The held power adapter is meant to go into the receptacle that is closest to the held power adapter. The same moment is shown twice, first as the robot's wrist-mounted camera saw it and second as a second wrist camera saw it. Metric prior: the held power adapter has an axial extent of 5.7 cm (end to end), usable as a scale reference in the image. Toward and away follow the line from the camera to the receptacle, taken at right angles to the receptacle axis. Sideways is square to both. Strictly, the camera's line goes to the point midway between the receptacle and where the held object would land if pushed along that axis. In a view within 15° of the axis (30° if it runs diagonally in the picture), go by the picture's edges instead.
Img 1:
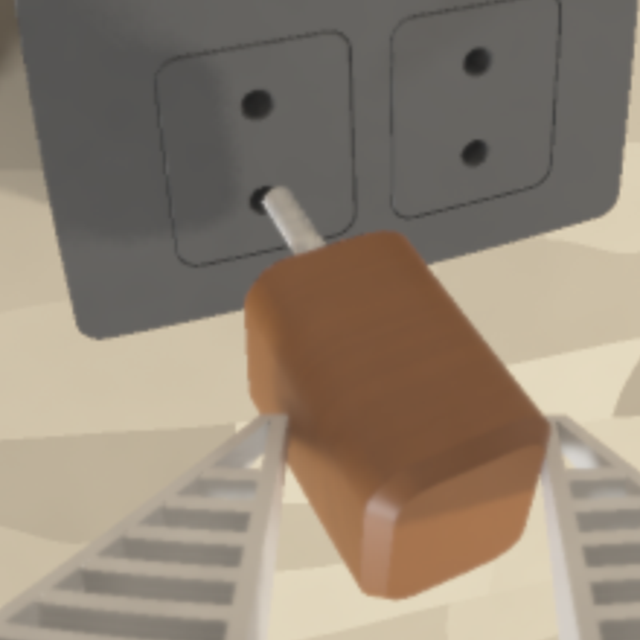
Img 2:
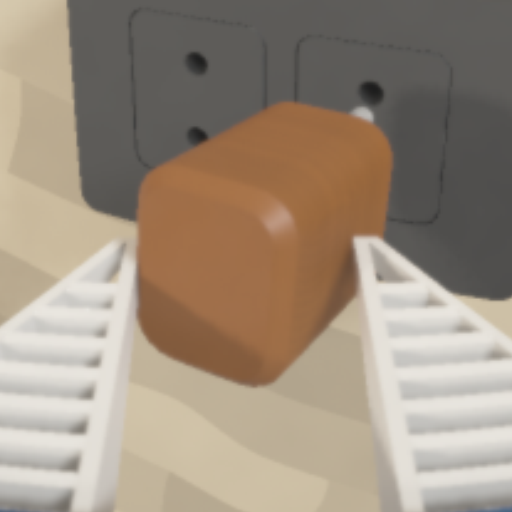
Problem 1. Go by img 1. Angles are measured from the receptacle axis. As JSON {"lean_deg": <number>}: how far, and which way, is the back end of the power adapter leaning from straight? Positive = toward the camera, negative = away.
{"lean_deg": -10.3}

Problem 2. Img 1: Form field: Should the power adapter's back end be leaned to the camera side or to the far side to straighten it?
The back end should be leaned 10.3° to the camera side.

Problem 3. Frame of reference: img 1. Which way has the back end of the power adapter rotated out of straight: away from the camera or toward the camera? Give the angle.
Away from the camera, 10.3°

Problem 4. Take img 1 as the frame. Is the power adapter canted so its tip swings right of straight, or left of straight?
Left

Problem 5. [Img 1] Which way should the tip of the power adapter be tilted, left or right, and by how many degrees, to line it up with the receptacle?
Right, 2.7 degrees

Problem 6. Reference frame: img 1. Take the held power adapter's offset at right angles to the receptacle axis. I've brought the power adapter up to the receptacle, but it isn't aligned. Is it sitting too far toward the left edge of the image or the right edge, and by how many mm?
The left edge, 4.6 mm

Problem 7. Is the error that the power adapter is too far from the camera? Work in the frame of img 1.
Yes

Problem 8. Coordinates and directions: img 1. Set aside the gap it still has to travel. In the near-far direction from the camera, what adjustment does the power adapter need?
Move it nearer the camera.

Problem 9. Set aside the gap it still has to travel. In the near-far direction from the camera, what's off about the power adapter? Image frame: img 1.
It's too far from the camera.
